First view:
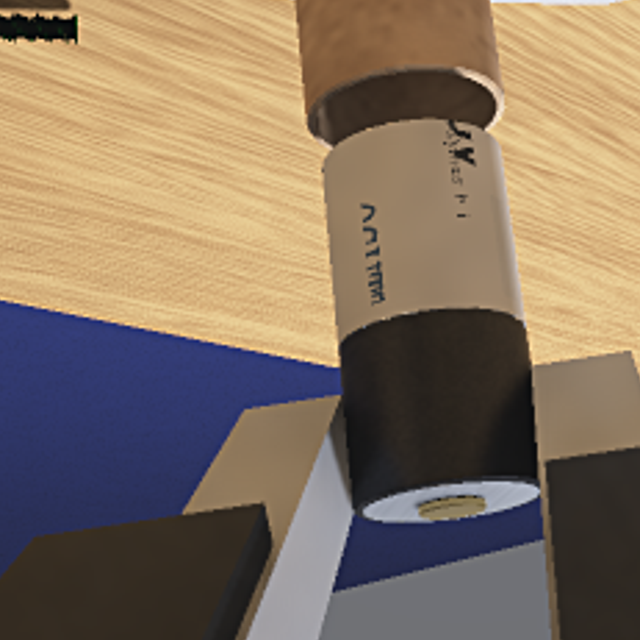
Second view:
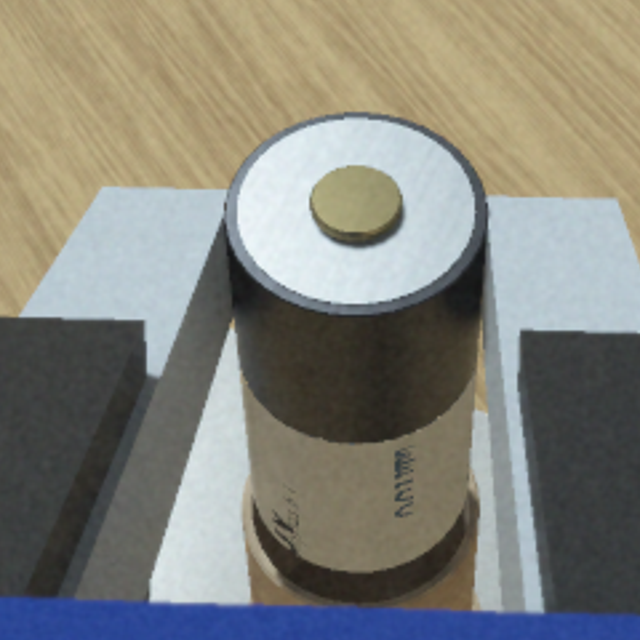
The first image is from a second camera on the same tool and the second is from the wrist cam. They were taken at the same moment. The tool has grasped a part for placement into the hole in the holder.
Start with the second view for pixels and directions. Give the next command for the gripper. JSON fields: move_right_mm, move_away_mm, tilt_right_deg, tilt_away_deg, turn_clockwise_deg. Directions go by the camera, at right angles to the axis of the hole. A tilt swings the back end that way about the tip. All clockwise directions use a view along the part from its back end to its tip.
{"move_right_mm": 0.0, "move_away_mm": 0.2, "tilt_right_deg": 0, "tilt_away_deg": 0, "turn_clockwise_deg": 0}
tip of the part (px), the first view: x=411, y=160
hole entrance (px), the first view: x=406, y=117
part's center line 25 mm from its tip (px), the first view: x=430, y=323
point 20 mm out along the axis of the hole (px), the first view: x=422, y=243
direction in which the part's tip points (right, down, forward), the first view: [-0.12, -0.93, 0.34]
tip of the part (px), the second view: x=360, y=473
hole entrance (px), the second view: x=360, y=501
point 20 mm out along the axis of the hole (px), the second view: x=358, y=411
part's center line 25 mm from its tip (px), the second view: x=358, y=353
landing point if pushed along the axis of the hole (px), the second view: x=360, y=503
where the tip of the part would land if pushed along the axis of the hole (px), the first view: x=406, y=117

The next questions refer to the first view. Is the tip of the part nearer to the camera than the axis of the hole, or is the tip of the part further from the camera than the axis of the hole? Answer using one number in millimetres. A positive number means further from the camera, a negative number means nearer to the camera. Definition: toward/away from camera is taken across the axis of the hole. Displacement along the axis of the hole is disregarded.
-0.2

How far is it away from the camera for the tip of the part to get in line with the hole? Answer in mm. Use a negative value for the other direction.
+0.2
